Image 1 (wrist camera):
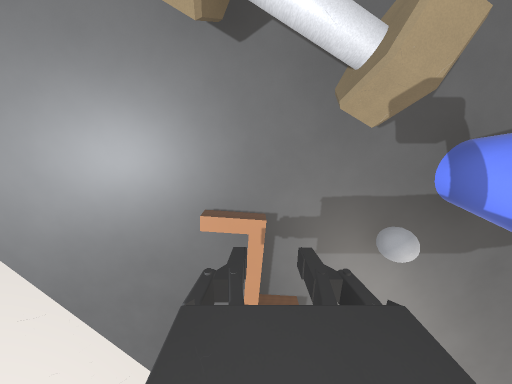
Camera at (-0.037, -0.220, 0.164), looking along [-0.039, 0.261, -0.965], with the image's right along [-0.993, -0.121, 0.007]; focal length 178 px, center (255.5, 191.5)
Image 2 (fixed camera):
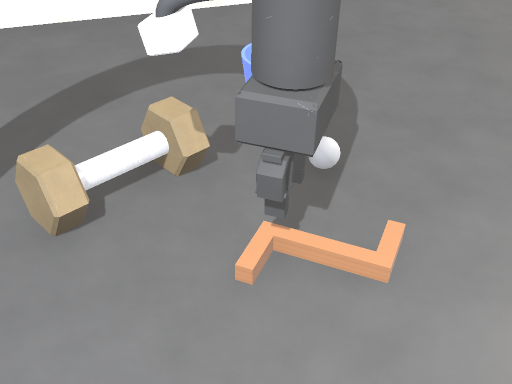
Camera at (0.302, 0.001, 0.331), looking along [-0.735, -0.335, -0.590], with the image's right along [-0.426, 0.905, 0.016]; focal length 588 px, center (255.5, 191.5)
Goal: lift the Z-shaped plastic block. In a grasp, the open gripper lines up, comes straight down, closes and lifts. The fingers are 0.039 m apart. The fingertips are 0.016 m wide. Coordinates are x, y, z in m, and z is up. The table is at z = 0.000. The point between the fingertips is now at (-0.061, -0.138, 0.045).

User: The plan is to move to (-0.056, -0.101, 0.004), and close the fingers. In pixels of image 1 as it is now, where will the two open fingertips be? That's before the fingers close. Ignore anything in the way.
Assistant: (240, 262) and (278, 263)

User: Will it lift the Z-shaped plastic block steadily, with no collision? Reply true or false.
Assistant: true
